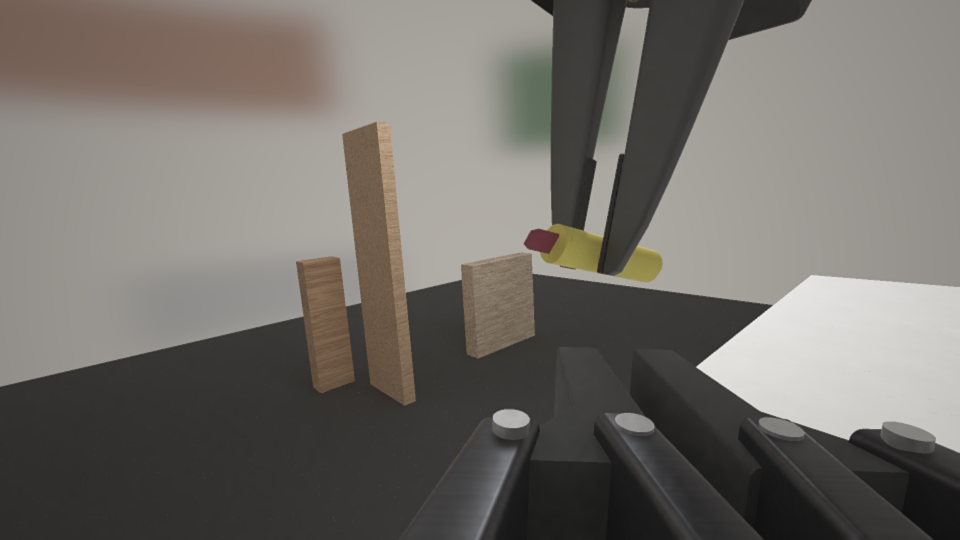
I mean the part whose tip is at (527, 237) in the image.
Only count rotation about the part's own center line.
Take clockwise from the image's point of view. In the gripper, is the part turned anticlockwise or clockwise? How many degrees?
28° clockwise

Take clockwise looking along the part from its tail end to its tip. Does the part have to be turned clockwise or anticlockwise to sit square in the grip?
clockwise

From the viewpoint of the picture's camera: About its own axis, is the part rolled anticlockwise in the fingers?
no
